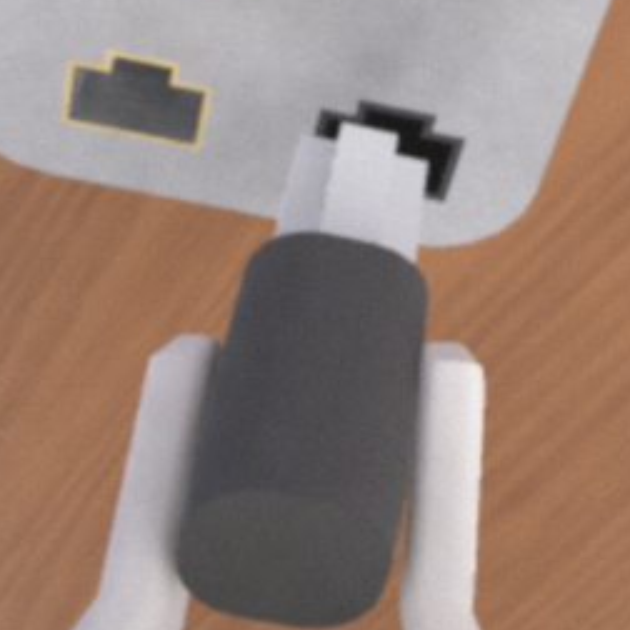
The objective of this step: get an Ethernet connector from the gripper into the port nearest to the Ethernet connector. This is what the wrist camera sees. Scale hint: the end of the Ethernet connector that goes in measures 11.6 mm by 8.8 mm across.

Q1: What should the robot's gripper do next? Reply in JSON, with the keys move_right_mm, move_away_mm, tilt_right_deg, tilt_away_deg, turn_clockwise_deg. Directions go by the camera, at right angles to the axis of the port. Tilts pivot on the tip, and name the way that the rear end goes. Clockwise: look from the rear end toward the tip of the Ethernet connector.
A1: {"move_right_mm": 2.2, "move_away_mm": 4.6, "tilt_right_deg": 0, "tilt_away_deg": 8, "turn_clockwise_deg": -1}
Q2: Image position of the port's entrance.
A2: (384, 156)
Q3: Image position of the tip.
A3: (356, 174)
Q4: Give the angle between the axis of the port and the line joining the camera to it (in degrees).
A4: 47
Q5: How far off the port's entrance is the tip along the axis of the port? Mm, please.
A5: 7 mm
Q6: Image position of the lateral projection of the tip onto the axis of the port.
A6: (374, 212)
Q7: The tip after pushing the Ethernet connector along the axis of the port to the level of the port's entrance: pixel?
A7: (366, 119)
